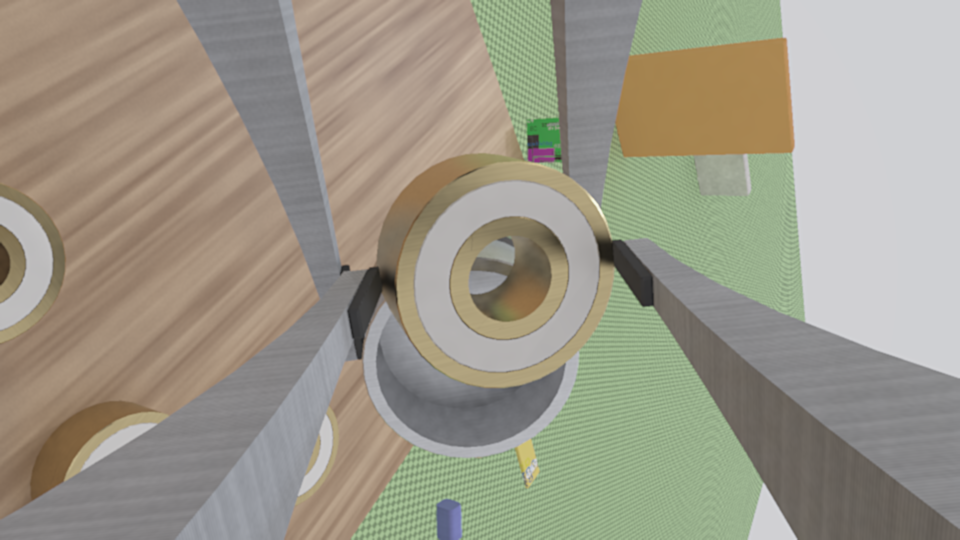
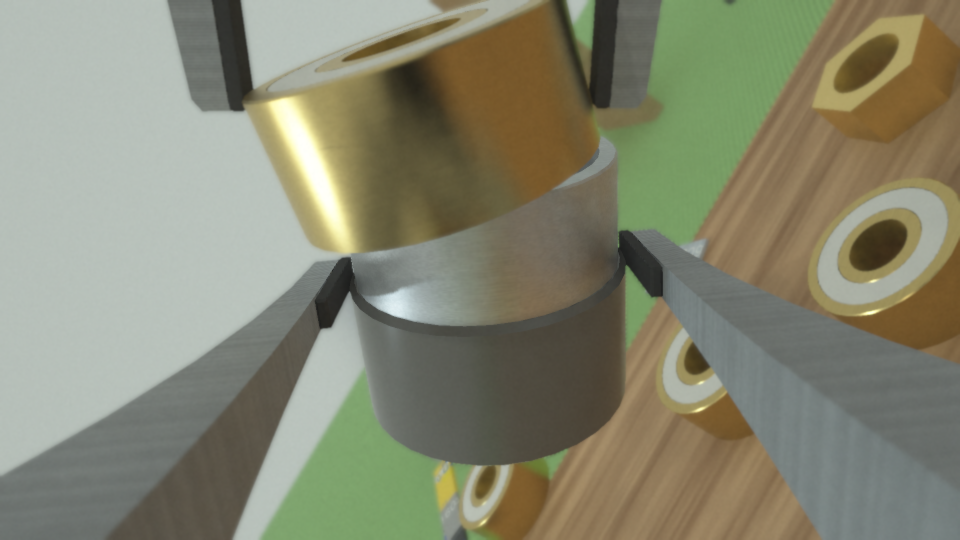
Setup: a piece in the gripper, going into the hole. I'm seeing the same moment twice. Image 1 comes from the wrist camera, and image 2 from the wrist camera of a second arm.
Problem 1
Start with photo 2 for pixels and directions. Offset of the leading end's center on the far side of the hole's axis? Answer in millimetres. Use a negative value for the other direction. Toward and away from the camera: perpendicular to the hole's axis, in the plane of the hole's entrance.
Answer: -27.5
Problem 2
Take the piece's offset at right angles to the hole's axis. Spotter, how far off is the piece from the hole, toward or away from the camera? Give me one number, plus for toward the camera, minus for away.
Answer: +27.5 mm
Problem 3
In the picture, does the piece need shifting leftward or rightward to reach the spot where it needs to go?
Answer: It needs shifting rightward.
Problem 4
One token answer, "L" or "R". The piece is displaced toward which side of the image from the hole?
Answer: L
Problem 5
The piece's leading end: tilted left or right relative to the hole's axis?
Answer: Right
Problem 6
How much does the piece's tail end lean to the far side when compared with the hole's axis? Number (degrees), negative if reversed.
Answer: 0
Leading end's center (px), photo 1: (478, 256)
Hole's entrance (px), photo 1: (472, 362)
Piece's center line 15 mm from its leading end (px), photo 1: (501, 272)
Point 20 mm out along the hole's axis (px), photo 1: (480, 401)
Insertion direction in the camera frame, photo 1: [-0.10, -0.28, 0.96]
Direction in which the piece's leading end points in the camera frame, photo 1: [-0.31, -0.24, 0.92]
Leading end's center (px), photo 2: (449, 176)
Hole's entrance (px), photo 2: (476, 157)
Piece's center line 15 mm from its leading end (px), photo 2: (414, 79)
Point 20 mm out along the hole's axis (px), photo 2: (465, 47)
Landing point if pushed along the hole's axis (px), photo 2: (453, 209)
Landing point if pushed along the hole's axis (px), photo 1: (476, 250)
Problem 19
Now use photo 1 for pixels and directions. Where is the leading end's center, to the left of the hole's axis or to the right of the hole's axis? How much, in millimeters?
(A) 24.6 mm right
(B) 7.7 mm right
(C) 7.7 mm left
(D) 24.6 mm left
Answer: B
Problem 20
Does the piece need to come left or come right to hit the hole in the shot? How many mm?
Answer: Left, 7.7 mm
